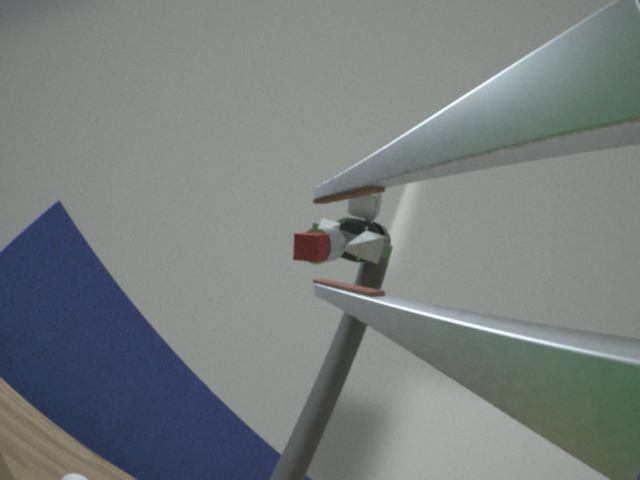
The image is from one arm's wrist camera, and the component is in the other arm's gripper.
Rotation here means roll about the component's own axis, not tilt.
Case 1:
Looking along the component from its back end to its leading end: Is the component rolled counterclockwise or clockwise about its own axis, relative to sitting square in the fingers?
clockwise
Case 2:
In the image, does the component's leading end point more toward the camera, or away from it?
toward
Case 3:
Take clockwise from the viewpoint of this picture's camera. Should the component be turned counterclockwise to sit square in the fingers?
no
